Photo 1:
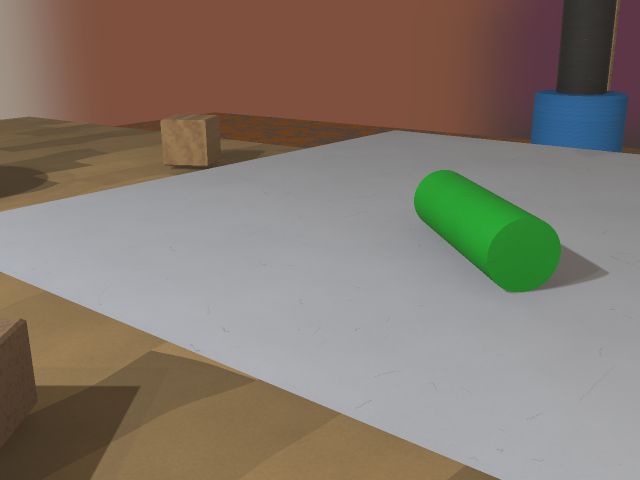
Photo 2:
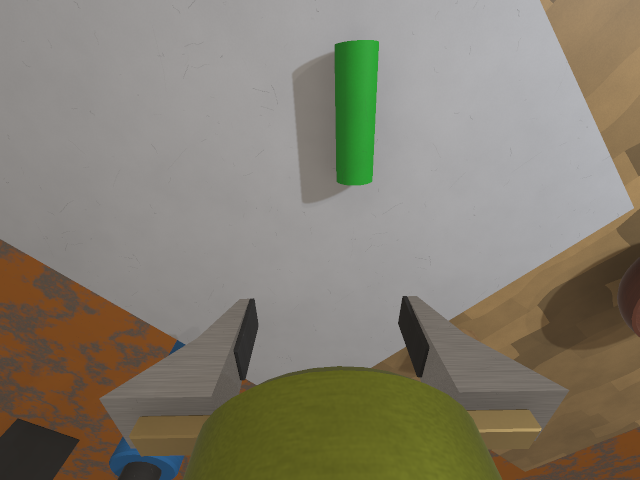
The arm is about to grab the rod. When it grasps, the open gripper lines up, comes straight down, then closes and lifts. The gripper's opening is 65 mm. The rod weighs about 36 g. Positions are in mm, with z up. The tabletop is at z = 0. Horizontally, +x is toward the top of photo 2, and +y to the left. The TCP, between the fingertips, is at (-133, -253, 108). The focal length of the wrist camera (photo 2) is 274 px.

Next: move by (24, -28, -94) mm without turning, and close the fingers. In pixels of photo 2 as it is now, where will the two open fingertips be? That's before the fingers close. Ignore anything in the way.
(317, 193) and (407, 192)

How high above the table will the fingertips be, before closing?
14 mm

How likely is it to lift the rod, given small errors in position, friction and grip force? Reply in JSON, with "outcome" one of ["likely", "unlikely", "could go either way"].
{"outcome": "unlikely"}
